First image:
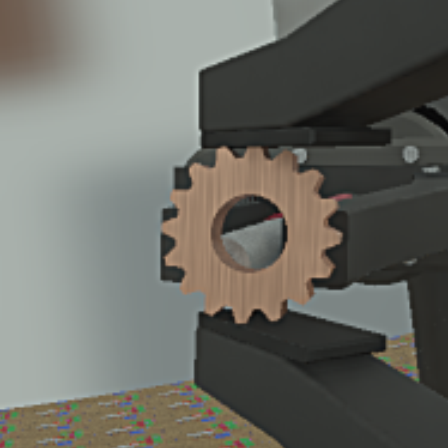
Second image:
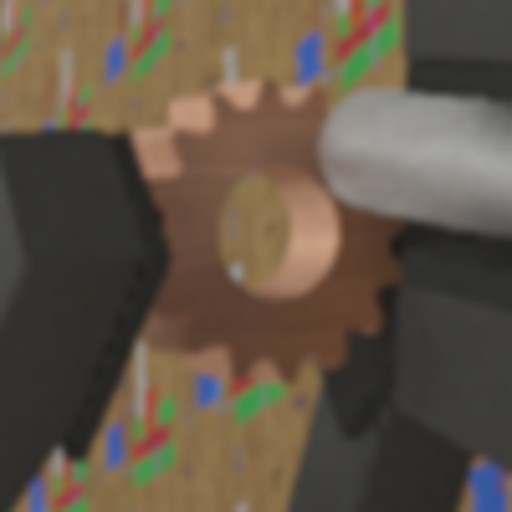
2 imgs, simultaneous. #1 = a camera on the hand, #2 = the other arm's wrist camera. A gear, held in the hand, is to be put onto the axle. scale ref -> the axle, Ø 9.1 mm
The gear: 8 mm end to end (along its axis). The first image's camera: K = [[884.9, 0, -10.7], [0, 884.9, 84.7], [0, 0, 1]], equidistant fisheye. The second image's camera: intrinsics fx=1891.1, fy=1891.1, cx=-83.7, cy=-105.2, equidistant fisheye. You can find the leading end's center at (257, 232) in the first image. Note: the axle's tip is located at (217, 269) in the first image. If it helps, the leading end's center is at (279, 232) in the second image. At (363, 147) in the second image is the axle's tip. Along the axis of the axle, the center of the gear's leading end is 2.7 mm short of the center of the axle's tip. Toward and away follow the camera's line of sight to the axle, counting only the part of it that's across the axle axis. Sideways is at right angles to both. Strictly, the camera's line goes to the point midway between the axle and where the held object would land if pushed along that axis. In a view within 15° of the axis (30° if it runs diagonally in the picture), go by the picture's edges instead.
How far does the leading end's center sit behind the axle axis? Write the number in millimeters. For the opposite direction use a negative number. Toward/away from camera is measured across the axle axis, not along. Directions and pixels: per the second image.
-4
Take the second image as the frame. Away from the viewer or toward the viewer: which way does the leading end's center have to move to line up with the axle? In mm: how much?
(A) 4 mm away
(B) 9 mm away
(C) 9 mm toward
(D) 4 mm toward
A
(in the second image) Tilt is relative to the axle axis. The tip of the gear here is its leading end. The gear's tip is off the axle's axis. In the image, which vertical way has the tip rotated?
Up
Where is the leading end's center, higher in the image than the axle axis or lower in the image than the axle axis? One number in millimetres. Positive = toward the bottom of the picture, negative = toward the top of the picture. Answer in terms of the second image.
+8
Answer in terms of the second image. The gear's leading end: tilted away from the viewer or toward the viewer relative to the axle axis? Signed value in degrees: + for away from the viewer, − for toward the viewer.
+2.2
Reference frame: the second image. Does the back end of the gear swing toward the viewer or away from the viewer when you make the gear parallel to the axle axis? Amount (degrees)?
2.2° away
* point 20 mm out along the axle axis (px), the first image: (170, 288)
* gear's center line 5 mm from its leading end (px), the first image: (252, 233)
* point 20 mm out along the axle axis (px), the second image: (258, 132)
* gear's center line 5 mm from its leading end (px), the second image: (250, 231)
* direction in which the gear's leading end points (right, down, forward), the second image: [0.29, -0.15, -0.95]
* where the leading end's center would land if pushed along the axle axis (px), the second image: (294, 236)
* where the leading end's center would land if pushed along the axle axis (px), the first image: (262, 230)
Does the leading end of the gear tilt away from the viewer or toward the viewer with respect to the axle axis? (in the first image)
away
